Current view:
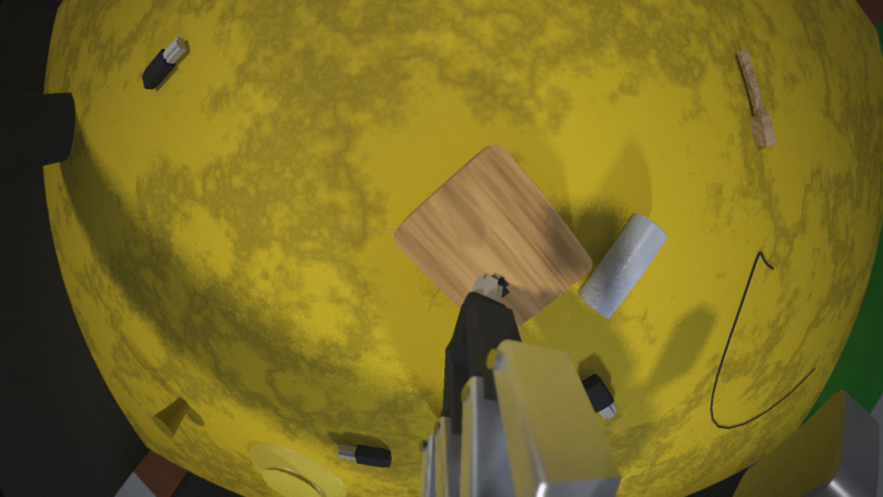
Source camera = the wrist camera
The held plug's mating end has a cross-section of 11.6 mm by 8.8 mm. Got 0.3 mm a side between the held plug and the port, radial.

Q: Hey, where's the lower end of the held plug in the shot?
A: (487, 286)
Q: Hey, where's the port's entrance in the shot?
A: (496, 288)
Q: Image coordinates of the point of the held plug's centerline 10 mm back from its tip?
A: (484, 300)
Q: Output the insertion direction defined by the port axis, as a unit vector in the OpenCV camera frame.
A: [0.03, -0.30, 0.95]
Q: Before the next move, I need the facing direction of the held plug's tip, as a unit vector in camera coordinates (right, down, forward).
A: [0.20, -0.44, 0.87]
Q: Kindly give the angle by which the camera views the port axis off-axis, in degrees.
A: 26°
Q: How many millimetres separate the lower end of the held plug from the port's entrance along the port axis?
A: 10 mm
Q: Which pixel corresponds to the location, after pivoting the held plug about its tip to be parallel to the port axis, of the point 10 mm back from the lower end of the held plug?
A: (489, 297)
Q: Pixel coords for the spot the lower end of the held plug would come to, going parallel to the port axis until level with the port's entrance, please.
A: (485, 277)
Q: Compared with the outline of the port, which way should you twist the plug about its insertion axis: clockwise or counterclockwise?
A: Twist it clockwise.
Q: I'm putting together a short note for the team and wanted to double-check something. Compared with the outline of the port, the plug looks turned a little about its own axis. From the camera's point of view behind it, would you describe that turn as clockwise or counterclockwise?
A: Counterclockwise
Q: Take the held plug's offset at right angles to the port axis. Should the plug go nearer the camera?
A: No
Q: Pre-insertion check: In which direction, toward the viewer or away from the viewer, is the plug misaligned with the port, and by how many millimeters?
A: Toward the viewer, 6 mm
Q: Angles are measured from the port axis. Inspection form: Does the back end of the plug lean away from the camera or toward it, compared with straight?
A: The back end leans 7° away from the camera.
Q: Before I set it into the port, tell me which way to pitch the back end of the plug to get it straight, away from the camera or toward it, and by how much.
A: Toward the camera by 7°
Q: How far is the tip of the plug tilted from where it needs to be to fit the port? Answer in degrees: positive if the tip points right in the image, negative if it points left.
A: +12°
